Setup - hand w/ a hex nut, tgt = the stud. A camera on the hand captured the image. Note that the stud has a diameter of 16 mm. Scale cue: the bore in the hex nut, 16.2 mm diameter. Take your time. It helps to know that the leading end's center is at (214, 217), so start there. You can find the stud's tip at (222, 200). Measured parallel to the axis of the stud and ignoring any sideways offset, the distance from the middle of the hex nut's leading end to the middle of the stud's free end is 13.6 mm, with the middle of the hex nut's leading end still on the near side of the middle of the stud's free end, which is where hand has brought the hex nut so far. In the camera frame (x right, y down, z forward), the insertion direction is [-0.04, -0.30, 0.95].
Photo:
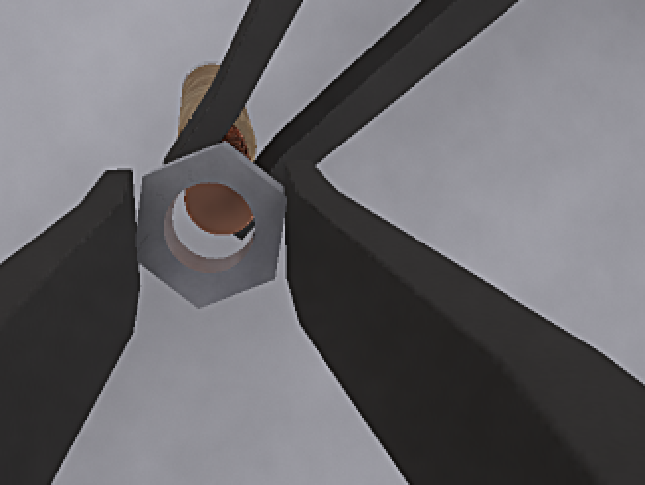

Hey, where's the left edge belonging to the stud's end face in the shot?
(187, 203)

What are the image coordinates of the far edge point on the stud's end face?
(225, 233)

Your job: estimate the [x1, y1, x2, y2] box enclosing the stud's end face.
[187, 165, 257, 233]

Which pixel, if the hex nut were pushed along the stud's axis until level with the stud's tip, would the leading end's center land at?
(213, 198)

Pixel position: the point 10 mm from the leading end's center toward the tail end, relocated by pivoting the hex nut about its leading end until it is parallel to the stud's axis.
(215, 232)

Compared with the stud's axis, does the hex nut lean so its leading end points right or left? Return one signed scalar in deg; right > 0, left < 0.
4

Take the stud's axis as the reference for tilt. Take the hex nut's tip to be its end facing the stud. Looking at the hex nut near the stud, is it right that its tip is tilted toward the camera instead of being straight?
No

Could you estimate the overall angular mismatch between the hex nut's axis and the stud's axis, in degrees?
10
